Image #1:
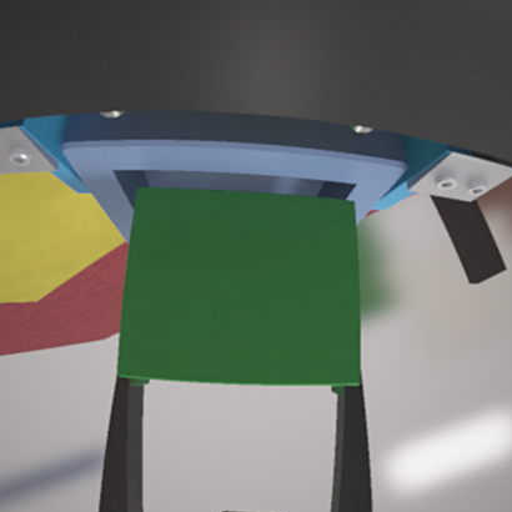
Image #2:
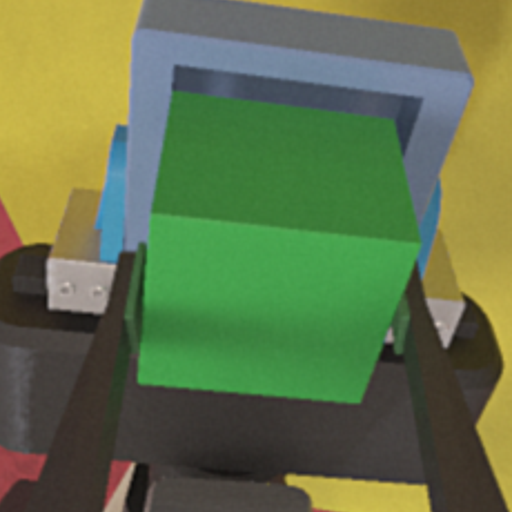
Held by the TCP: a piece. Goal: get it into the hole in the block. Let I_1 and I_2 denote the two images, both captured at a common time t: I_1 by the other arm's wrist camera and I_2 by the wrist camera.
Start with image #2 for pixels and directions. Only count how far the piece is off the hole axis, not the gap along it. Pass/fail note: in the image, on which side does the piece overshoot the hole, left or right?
Left
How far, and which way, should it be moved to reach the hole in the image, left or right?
3 mm right
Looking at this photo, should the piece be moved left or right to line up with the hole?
It should be moved right.
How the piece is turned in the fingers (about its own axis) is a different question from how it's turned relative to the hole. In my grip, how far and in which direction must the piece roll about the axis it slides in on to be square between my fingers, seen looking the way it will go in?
9° counterclockwise
